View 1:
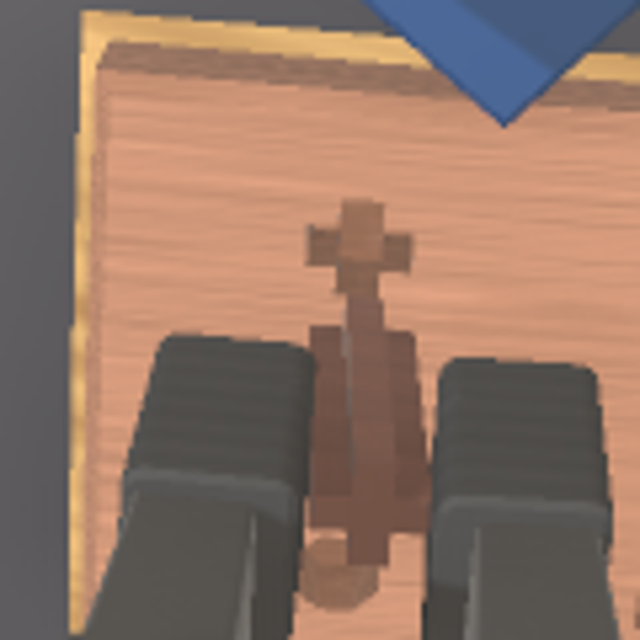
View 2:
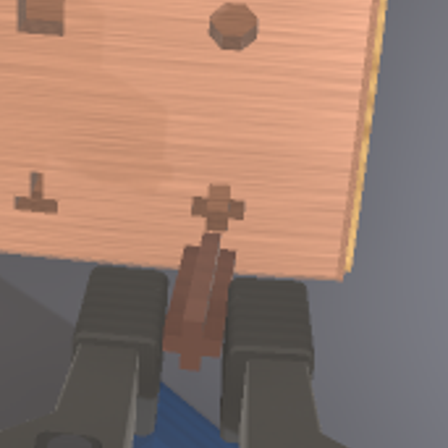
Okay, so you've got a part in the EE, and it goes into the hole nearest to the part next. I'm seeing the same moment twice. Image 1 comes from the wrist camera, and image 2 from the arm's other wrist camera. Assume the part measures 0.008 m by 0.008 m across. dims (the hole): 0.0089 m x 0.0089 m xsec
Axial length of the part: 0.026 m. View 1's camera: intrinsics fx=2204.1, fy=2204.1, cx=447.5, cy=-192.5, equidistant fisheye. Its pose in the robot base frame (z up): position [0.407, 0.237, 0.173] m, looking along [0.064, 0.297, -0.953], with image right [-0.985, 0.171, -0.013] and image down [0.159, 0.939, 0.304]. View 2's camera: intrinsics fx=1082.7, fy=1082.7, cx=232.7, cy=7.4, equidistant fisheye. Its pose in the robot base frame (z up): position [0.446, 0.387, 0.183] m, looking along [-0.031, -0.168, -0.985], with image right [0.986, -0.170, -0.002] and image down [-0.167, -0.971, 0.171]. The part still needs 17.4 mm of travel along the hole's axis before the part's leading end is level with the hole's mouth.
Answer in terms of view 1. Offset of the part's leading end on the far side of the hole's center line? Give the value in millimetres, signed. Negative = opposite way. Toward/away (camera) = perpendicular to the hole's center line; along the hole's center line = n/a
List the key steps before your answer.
View 1: tip at (360, 343), hole at (359, 249)
View 2: tip at (210, 255), hole at (218, 208)
Let g be the gap along the axis, d the offset away from view 1's camera, and s the offset to the right in view 1
s ≈ 0.9 mm
In view 1 it looks 7.2 mm out along the axis: 0.4 g + 0.92 d - 0.01 s = 7.2
In view 2 it looks 7.4 mm out along the axis: 0.44 g - 0.89 d - 0.05 s = 7.4
Solving: g = 17.4 mm, d = 0.3 mm
=> +0.3
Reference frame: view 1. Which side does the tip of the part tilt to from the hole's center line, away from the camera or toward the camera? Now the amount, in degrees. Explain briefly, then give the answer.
If it were straight, the part would be seen about 26° from end-on
It's seen about 26° from end-on
Its back end leans 26 - 26 = 0°
=> 0°
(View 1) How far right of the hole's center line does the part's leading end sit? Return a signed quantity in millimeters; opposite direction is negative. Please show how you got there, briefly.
Tip at (360, 343), hole at (359, 249)
Gap along the axis ≈ 17.4 mm
Pushed straight in, it lands at (369, 254)
Its miss has a component of 10.3 px right
Scale that way ≈ 11.97 px/mm
Offset = 10.3 / 11.97 = 0.9 mm
=> +0.9
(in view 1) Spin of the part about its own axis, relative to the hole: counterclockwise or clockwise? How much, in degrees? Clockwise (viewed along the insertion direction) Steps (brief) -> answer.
Across its tip, its midline runs from (308, 341) to (412, 346)
Matched to the hole, that would run from (308, 341) to (412, 346)
So it's rolled about 0°
=> 0°
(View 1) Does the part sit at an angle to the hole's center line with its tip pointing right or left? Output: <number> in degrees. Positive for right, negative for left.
-4
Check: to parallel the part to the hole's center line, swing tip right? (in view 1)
yes
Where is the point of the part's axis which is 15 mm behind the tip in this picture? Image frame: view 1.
(366, 437)
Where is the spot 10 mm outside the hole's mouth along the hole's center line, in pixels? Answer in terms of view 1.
(354, 298)
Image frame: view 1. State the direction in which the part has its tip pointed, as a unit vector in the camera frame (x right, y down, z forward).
[-0.06, -0.21, 0.98]
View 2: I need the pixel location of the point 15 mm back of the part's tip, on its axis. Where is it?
(199, 304)
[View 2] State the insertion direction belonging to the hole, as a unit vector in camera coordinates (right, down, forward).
[0.01, -0.27, 0.96]
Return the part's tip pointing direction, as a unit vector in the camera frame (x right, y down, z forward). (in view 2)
[0.08, -0.26, 0.96]
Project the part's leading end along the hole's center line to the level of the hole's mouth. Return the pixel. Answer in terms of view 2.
(213, 206)
